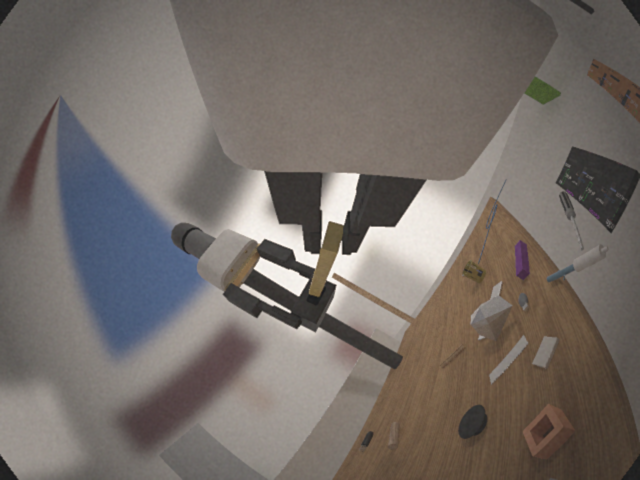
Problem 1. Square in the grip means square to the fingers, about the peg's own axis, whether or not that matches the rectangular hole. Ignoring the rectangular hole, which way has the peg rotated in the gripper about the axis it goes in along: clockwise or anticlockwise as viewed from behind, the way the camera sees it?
clockwise

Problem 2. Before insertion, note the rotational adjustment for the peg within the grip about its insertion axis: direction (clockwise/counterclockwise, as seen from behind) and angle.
Counterclockwise, 13°

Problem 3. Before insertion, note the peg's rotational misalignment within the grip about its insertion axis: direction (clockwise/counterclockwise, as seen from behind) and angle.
Clockwise, 13°

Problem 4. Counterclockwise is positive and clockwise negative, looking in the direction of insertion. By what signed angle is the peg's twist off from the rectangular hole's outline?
+13°

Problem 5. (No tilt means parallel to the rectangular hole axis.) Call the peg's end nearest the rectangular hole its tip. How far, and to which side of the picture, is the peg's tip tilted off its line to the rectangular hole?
5° to the left

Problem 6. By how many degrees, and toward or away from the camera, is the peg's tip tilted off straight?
4 degrees, away from the camera.

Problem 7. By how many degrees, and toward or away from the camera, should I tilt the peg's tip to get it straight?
4 degrees, toward the camera.
